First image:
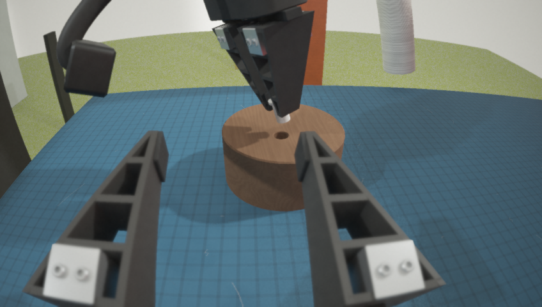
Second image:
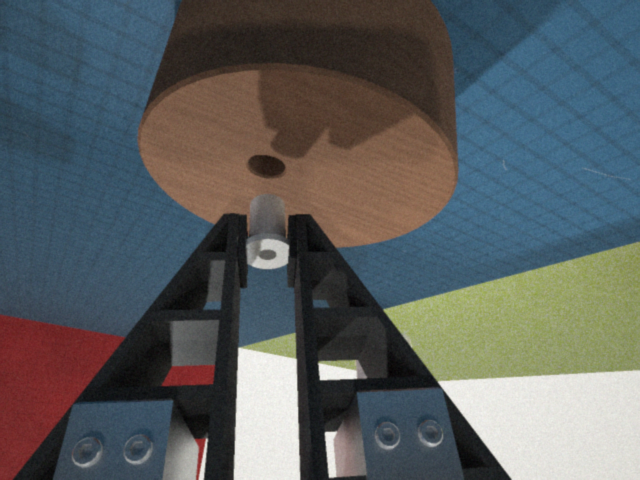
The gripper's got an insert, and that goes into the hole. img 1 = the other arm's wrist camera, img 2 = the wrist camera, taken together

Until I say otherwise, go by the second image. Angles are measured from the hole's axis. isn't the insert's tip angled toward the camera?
no
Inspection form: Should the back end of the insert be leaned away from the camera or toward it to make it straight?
The back end should be leaned 15° away from the camera.
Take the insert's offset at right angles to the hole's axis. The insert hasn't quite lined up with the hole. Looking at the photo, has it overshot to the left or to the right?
It has overshot to the right.
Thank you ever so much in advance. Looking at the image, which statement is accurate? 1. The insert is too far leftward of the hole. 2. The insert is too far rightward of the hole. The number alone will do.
2
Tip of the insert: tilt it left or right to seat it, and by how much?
Right by 7°
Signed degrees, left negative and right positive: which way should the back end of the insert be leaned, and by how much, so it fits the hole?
-7°
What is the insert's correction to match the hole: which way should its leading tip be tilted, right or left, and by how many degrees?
Right, 7 degrees
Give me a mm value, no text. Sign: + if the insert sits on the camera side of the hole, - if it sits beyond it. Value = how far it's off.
-3.2
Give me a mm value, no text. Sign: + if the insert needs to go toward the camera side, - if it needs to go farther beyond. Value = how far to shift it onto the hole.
3.2
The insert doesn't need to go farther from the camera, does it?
No, it doesn't.
